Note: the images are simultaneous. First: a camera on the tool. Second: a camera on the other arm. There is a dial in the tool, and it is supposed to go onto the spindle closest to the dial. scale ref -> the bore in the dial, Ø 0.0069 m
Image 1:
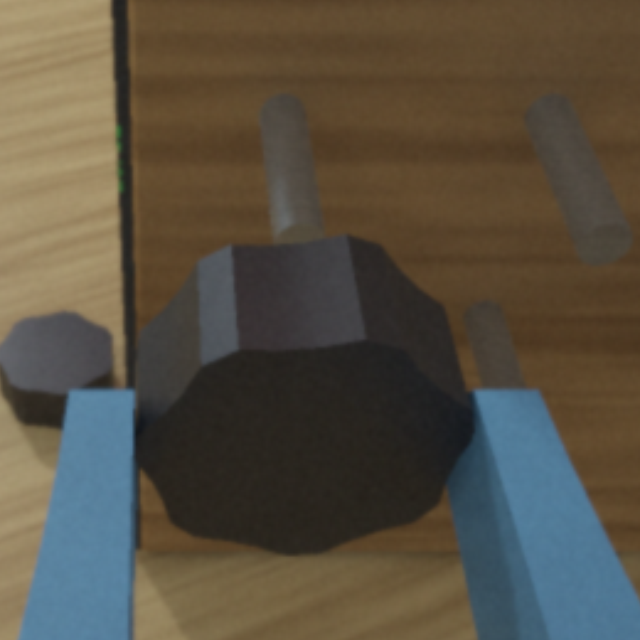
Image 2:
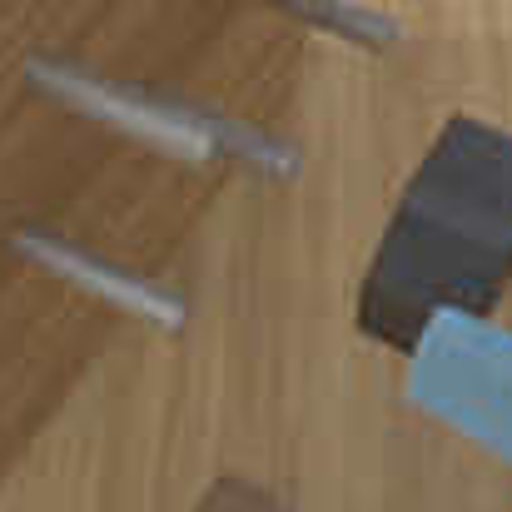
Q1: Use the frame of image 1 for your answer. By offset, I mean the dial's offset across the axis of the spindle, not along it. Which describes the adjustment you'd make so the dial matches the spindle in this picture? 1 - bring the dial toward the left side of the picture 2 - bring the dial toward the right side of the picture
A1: 2
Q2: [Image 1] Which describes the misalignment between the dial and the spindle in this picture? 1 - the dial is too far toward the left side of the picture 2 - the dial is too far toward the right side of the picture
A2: 1
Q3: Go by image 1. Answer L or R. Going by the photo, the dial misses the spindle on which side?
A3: L
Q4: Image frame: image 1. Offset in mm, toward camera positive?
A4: 10.2 mm
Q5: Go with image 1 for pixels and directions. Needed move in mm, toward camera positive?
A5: -10.2 mm
